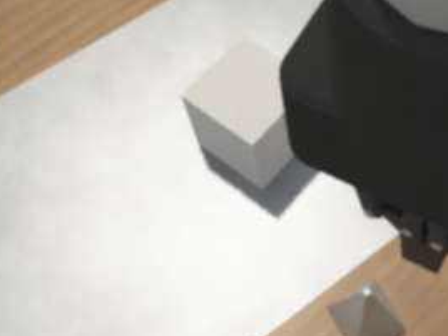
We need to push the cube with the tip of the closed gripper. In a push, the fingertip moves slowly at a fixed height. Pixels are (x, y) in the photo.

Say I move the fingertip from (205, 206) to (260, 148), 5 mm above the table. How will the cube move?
It slides, and turns counterclockwise by about 10° (seen from above).
